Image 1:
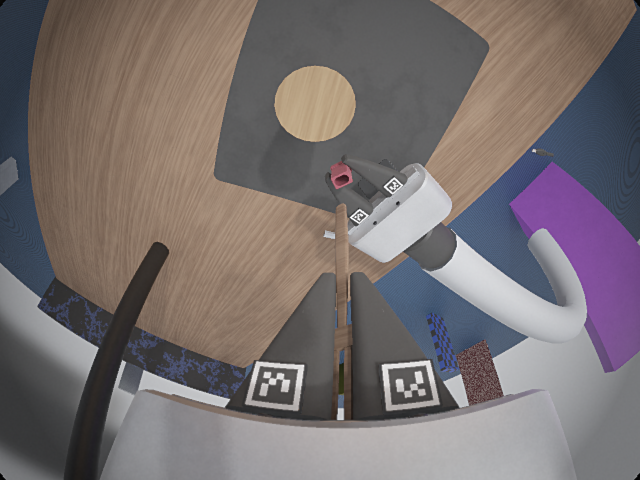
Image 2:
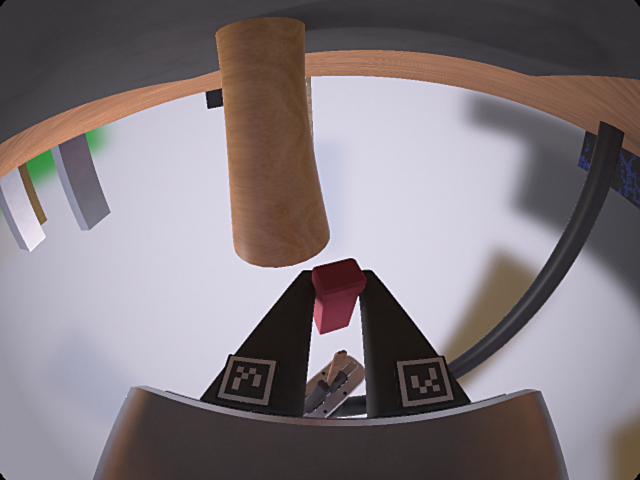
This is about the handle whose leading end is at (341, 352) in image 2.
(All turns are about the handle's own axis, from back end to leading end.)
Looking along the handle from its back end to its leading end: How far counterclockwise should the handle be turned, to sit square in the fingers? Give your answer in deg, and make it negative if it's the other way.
-26

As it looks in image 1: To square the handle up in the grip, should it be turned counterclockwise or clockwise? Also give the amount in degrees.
clockwise, 26°

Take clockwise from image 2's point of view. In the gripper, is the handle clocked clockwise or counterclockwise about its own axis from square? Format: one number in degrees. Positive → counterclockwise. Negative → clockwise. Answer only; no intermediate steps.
-26
